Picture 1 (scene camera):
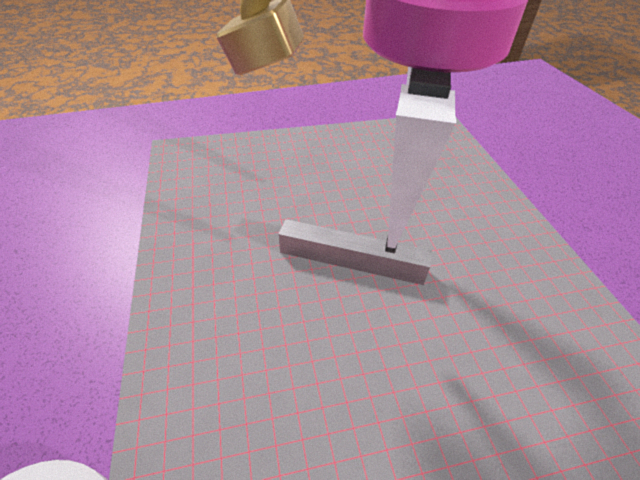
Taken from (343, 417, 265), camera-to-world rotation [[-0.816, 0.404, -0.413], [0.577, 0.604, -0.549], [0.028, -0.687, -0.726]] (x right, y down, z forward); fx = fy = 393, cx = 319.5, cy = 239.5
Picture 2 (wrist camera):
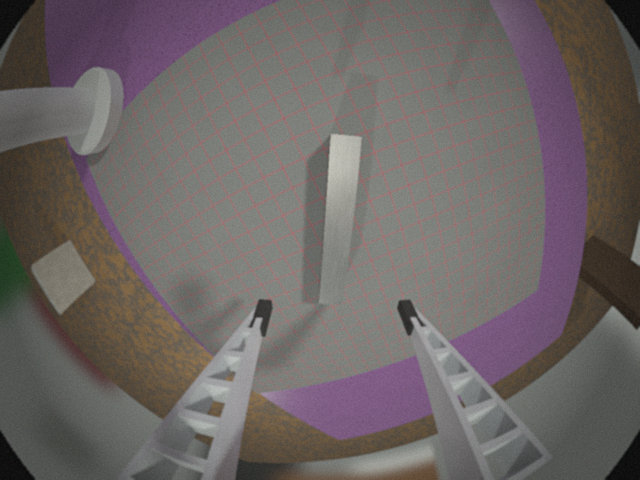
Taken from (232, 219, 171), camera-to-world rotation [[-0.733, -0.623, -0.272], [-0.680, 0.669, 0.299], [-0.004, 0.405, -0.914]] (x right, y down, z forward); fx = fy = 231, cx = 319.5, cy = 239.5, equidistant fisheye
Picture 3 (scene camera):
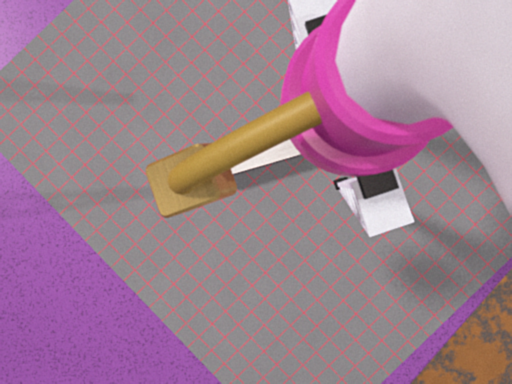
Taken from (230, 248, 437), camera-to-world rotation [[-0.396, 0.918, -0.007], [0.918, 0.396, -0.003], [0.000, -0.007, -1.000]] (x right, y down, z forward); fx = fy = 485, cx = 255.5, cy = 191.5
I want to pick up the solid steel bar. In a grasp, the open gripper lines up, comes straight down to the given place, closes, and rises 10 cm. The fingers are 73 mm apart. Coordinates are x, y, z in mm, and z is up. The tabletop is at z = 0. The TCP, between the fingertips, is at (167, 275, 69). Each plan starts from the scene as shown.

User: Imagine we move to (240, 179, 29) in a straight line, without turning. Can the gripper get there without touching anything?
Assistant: Yes.

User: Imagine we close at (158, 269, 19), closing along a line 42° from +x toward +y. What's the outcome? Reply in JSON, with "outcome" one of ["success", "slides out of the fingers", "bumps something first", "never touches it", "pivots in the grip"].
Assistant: {"outcome": "success"}

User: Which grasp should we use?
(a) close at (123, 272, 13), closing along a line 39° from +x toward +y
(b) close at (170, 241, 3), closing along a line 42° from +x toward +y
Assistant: (b)

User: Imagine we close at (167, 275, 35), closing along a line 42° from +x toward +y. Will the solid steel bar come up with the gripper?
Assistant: No

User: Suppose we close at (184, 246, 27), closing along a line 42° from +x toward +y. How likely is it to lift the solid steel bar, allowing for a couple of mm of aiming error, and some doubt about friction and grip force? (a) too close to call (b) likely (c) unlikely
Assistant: c

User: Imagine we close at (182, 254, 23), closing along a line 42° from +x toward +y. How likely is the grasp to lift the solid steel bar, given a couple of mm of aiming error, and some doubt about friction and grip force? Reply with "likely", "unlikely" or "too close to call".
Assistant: too close to call
